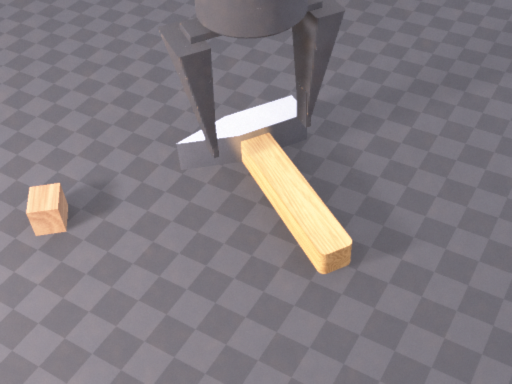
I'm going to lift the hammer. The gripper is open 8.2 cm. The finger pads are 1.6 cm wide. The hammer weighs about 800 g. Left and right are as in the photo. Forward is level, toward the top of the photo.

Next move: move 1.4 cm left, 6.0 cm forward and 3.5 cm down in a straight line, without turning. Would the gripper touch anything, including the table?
Yes
